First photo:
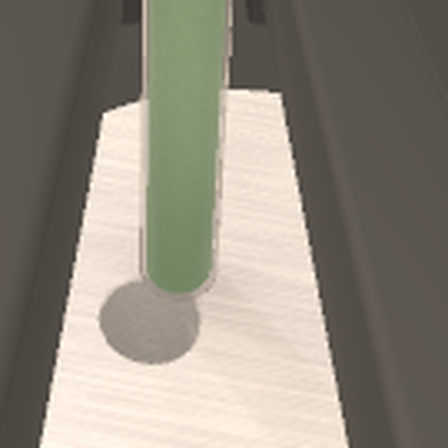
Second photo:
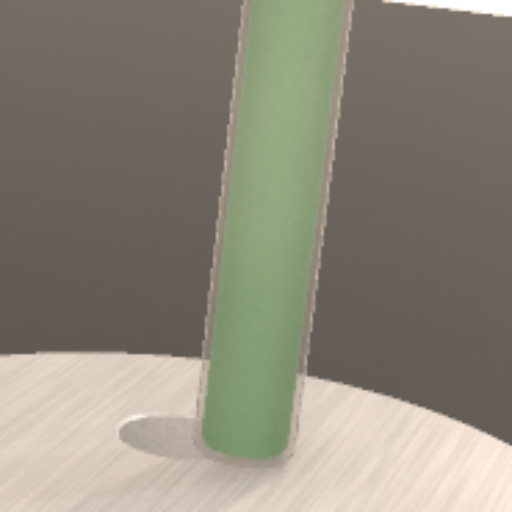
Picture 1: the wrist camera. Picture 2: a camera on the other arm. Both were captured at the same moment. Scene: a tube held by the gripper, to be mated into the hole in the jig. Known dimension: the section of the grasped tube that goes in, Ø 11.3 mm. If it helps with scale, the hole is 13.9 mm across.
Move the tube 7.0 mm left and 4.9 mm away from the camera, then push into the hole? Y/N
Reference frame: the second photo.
No. Swing the tube's top 4° toward the camera, pivoting on its tip. Then make that move, and push it straight in.
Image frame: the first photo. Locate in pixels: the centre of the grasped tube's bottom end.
(178, 273)
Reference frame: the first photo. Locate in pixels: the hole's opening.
(150, 318)
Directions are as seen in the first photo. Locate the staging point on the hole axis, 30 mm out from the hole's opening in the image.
(170, 162)
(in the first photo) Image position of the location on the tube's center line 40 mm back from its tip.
(185, 59)
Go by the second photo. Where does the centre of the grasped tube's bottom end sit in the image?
(242, 453)
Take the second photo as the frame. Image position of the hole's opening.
(180, 435)
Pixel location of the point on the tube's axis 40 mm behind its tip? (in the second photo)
(287, 88)
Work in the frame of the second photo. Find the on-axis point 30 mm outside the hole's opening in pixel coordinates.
(206, 174)
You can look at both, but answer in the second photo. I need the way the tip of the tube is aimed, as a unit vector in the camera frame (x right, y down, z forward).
[-0.10, 0.97, 0.21]
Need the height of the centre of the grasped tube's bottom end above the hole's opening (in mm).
0.5 mm
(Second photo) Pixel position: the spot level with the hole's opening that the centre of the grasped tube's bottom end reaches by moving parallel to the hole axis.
(242, 457)
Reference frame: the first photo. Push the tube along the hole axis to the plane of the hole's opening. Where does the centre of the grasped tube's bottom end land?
(178, 275)
